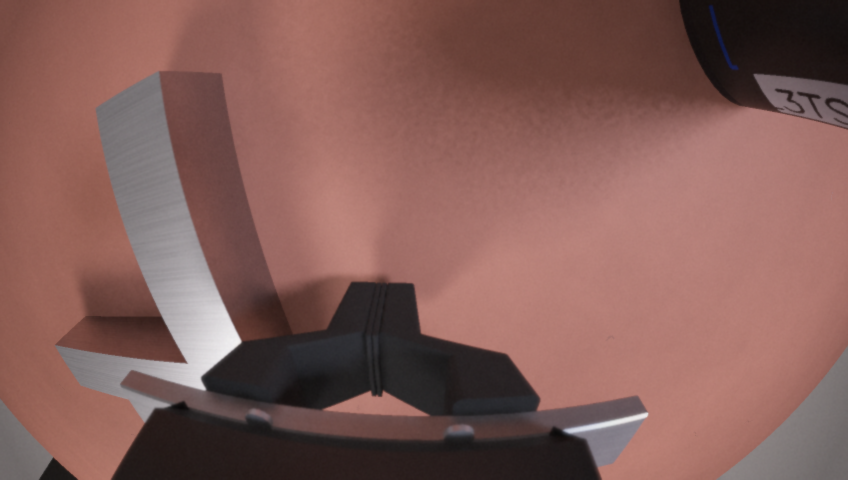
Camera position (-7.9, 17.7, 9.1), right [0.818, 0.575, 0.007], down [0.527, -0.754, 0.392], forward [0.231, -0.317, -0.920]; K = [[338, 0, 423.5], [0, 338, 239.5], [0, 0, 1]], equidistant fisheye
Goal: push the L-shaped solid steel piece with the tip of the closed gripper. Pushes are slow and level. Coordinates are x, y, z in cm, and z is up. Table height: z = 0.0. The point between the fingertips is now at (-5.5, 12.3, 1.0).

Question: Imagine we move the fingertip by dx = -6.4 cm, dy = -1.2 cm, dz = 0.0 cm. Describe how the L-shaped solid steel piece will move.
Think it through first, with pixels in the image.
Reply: The push goes from (383, 312) to (190, 228).
In the image, it goes mostly left.
The center of mass is at (160, 322). Projected to the push's height, it's at (166, 316).
The push's line passes above the center of mass.
Pushing left, above the center of mass, turns it counterclockwise.
Answer: It slides, and turns counterclockwise by about 20° (seen from above).

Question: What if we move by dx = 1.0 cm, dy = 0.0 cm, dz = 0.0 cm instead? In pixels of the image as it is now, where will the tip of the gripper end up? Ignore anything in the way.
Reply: (411, 328)
